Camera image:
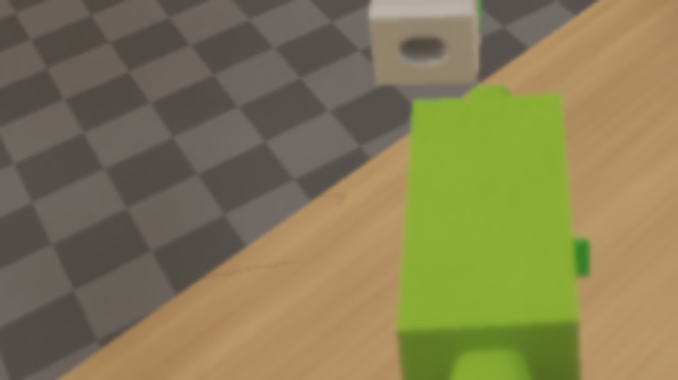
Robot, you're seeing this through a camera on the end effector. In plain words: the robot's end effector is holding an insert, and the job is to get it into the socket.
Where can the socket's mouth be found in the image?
(423, 50)

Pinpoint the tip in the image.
(489, 95)

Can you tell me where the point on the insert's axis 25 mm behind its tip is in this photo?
(490, 336)

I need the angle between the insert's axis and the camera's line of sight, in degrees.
39 degrees

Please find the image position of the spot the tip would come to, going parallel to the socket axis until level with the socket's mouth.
(491, 58)

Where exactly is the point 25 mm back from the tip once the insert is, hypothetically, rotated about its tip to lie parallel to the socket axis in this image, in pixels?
(478, 343)

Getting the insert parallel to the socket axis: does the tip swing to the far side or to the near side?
near side

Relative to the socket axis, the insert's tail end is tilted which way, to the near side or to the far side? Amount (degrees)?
near side, 2 degrees

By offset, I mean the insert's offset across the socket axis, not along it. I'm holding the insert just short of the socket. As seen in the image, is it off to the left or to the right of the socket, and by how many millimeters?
To the right, 5.9 mm

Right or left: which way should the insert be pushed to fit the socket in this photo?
It should be pushed to the left.

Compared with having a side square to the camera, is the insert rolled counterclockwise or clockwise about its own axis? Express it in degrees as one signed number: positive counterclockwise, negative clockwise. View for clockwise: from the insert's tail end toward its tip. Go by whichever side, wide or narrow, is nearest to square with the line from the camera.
2

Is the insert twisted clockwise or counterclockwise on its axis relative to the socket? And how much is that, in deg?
0 degrees

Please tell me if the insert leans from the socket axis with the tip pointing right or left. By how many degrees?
left, 2 degrees
